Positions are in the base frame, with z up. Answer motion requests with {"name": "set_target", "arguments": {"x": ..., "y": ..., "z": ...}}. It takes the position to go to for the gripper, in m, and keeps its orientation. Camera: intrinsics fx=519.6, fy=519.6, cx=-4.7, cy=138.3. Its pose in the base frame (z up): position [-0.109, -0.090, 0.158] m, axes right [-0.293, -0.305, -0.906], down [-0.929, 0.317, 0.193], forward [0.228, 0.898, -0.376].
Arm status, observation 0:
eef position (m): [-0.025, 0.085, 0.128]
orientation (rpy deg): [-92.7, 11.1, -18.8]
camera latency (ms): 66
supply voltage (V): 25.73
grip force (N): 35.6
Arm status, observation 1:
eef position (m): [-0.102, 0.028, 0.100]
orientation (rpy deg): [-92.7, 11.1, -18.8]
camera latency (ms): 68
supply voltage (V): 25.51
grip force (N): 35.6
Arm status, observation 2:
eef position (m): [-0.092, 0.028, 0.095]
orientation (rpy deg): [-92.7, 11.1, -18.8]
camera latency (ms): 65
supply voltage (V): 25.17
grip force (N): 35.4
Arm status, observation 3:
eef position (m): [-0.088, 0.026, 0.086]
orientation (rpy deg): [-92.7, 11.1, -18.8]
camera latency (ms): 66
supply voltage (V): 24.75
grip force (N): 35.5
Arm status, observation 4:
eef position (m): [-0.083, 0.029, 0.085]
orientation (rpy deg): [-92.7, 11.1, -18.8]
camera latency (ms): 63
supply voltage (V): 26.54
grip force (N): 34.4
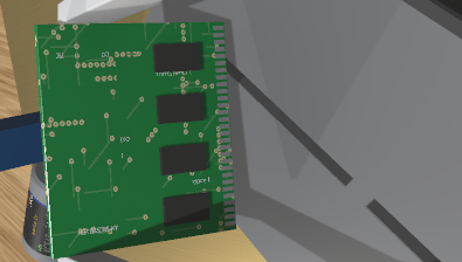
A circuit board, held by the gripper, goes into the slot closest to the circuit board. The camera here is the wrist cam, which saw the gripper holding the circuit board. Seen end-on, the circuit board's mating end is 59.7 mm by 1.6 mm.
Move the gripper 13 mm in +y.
{"name": "set_target", "arguments": {"x": -0.083, "y": 0.042, "z": 0.085}}
